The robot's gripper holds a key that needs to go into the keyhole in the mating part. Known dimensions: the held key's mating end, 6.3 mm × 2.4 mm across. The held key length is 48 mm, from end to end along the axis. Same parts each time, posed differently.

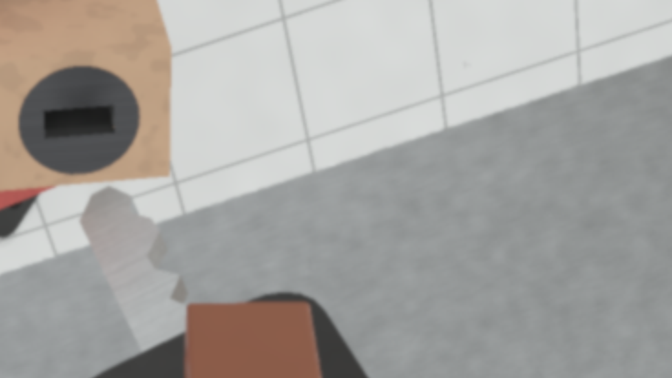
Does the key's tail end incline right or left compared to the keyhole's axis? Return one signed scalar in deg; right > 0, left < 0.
9
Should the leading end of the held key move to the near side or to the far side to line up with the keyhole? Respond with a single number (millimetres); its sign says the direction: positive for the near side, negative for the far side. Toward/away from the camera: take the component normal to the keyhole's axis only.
3.3
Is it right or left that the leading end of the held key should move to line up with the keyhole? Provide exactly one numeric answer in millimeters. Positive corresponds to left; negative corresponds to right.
0.9
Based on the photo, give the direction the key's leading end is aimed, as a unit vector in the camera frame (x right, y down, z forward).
[-0.26, -0.67, 0.70]
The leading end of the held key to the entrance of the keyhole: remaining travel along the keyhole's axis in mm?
9.5 mm

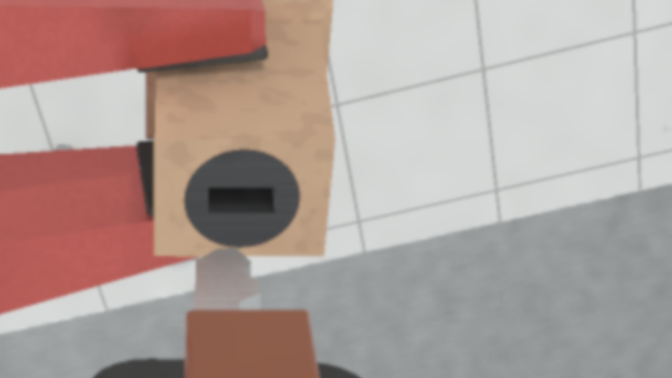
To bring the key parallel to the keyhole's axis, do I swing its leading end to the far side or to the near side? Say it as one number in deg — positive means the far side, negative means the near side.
-11
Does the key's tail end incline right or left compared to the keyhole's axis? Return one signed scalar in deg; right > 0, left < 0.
-1
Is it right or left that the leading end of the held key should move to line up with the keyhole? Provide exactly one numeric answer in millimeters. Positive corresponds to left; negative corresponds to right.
-1.8
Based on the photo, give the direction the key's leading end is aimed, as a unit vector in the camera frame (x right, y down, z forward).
[0.08, -0.55, 0.83]
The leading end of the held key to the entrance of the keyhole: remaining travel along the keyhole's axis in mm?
10.6 mm

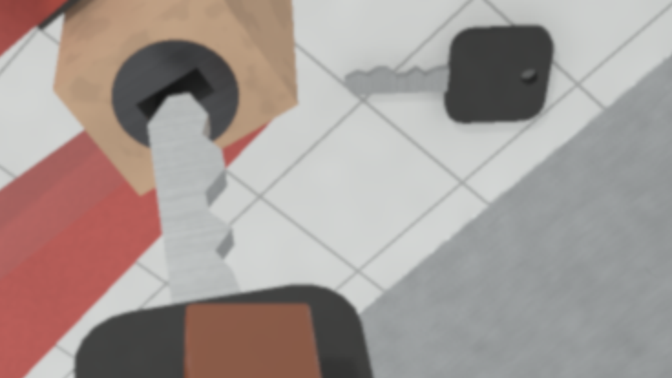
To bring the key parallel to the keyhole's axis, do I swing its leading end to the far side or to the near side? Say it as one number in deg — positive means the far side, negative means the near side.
13
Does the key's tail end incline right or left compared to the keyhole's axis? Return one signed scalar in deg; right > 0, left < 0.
8
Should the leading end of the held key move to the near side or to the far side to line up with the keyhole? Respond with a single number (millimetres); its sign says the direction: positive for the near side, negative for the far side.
-2.0
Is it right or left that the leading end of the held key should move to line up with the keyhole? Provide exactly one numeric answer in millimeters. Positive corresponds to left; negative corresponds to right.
0.5
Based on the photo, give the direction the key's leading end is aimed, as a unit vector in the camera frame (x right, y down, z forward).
[-0.07, -0.85, 0.53]
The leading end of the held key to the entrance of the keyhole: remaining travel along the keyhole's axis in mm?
4.5 mm

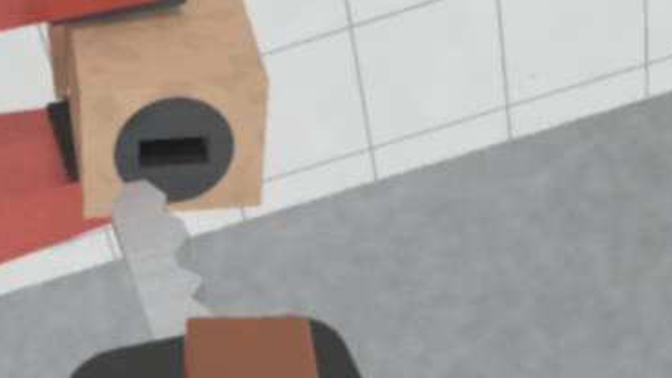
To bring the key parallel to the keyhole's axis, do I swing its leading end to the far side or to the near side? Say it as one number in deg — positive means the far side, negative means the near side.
1
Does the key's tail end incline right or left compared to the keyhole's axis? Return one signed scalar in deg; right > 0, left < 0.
6
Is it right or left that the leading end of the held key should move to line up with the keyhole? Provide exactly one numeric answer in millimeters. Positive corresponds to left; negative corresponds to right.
-4.4
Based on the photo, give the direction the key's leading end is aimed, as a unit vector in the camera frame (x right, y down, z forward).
[-0.18, -0.69, 0.70]
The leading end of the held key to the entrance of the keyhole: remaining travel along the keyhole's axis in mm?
6.9 mm

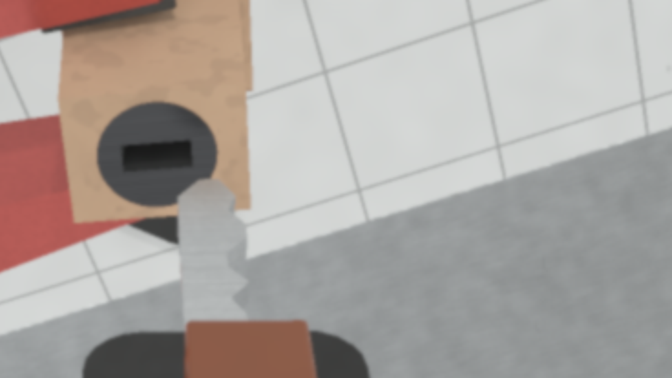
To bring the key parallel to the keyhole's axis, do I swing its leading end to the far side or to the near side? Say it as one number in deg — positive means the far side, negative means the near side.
0
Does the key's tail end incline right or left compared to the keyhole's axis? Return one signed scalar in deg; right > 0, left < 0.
1
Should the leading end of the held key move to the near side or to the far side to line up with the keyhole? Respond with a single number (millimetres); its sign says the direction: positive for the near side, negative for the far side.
0.0
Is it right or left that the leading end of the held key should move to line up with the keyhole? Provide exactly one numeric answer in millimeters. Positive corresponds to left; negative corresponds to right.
5.1
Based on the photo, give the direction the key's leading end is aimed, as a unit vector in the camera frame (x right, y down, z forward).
[0.02, -0.70, 0.72]
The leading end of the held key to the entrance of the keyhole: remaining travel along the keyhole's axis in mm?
6.7 mm

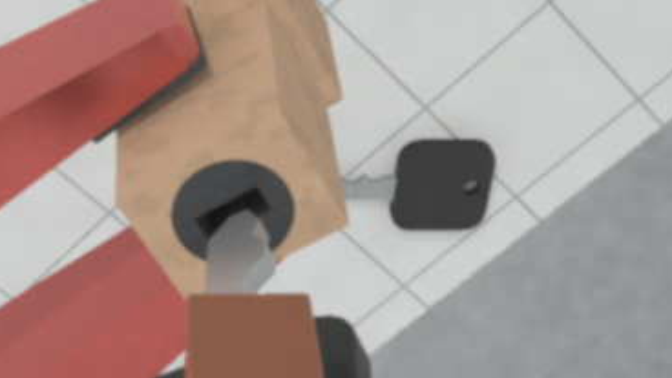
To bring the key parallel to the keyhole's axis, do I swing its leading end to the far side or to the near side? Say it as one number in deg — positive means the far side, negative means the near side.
-3
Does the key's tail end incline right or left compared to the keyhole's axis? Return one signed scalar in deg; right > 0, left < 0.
-5
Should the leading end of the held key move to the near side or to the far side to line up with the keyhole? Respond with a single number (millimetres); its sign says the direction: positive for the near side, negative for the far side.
0.7
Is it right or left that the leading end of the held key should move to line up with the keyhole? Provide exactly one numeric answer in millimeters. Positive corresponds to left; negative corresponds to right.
1.0
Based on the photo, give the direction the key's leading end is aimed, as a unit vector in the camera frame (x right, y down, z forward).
[0.11, -0.64, 0.76]
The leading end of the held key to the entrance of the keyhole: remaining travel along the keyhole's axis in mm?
0.6 mm

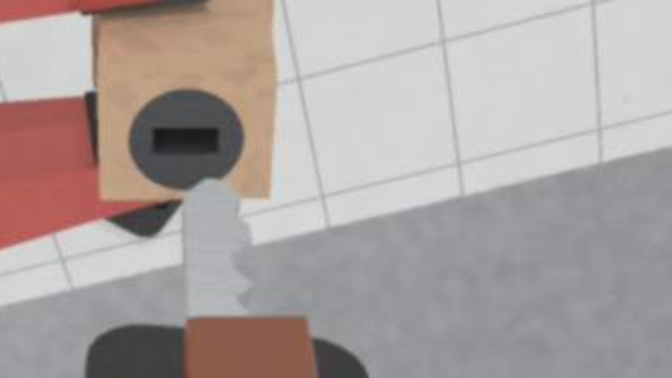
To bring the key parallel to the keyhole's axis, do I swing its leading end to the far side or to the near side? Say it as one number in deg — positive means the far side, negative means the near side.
0
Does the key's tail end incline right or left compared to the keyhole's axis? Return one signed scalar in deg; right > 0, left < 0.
0
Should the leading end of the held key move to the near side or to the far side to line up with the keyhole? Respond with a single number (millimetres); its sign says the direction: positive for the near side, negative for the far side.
-2.9
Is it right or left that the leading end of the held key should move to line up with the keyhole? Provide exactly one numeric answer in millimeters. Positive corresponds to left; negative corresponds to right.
2.6
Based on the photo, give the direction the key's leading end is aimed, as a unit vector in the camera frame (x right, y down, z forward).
[0.03, -0.70, 0.72]
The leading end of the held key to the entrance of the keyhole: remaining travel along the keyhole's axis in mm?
14.1 mm
